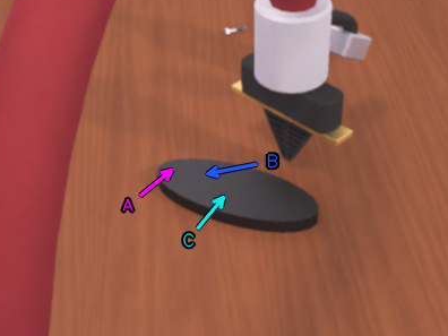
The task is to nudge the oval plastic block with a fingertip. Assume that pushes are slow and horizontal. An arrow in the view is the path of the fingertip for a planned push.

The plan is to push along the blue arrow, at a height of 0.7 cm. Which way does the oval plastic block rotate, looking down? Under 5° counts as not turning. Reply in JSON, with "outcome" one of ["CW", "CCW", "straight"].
{"outcome": "CCW"}
